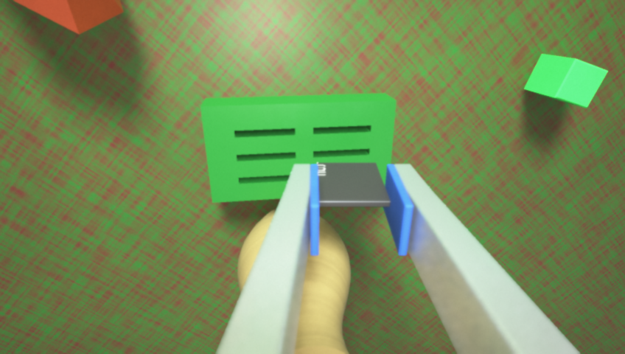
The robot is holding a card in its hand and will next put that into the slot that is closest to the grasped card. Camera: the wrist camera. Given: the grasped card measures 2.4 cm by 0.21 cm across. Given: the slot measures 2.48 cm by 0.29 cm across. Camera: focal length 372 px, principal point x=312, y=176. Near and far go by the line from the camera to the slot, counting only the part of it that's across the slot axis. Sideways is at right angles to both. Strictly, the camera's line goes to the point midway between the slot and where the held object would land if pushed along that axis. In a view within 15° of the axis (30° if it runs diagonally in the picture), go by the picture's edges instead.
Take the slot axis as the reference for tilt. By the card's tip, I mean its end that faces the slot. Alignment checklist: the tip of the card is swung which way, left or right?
right
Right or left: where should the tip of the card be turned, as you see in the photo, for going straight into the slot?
left
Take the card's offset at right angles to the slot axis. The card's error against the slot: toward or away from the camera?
Away
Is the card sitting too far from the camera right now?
Yes
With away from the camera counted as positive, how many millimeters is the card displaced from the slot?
1.0 mm
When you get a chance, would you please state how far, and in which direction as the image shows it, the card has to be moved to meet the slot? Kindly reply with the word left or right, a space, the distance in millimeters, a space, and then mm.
right 0.7 mm
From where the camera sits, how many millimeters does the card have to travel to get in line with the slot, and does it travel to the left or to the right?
0.7 mm, to the right
